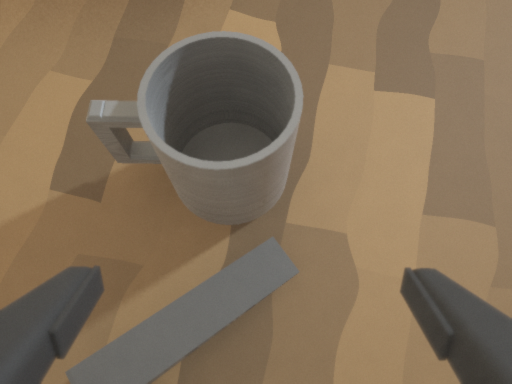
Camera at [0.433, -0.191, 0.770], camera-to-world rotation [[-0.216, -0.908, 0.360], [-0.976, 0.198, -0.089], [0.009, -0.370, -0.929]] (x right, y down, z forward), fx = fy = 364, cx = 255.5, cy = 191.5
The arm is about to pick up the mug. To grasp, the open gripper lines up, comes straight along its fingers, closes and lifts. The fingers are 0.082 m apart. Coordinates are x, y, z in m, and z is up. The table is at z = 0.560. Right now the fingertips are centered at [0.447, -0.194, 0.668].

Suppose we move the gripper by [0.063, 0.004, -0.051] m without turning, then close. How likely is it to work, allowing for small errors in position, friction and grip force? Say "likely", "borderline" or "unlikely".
borderline

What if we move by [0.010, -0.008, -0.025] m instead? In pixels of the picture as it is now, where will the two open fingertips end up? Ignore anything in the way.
[151, 253] and [386, 255]

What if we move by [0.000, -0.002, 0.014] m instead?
[88, 266] and [432, 268]

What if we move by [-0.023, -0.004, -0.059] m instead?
[172, 355] and [376, 356]

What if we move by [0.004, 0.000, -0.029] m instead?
[133, 277] and [365, 279]

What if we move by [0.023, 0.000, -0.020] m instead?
[120, 219] and [356, 221]

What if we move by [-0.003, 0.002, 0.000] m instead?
[94, 291] and [397, 293]
